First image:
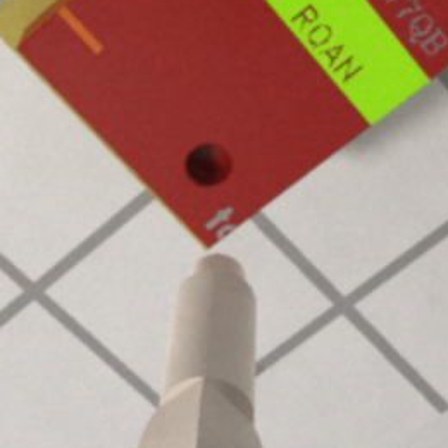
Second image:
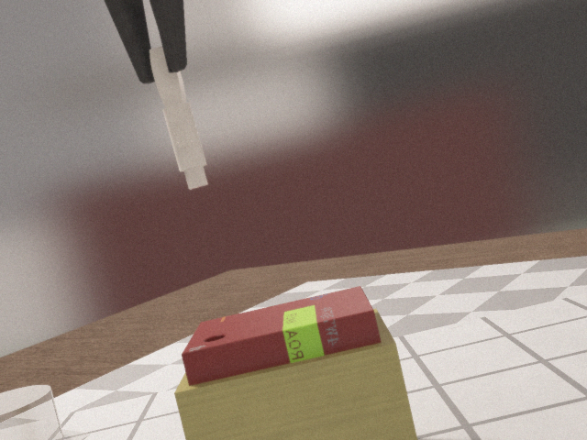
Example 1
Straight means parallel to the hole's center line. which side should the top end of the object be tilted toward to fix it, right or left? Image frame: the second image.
right
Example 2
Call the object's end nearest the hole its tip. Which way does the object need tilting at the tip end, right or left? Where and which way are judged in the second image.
Left
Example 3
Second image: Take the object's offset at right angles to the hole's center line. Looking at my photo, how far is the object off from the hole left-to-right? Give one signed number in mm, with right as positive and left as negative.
+7.1 mm
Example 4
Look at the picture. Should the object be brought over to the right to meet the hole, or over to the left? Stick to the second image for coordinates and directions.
left
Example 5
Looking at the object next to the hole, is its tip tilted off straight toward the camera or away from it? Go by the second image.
Its tip is tilted off toward the camera.
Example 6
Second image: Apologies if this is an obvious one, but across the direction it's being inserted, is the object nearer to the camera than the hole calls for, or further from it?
further
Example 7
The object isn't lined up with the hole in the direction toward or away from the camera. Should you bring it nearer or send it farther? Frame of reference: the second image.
Nearer
